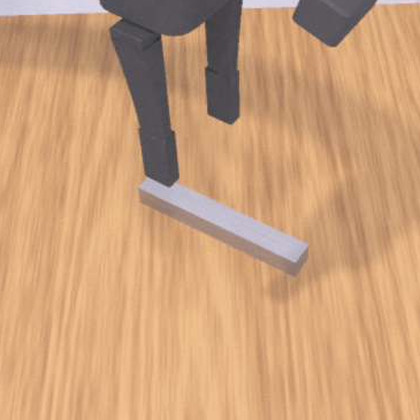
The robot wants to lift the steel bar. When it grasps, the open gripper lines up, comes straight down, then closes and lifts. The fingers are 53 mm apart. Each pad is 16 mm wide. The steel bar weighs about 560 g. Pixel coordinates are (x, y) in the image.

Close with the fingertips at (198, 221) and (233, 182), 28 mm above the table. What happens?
The fingers miss it, and close on air.
